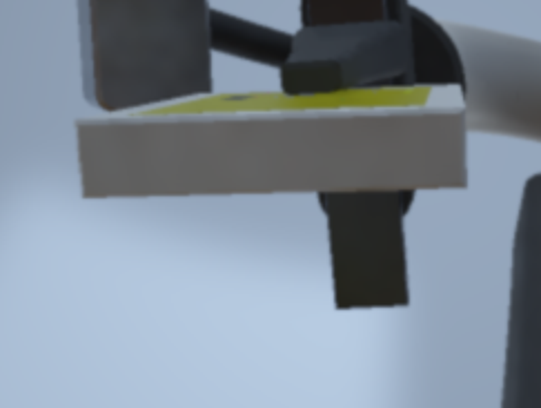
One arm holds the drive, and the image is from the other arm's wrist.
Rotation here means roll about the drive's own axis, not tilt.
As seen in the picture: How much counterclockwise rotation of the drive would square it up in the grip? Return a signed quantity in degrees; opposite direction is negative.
2
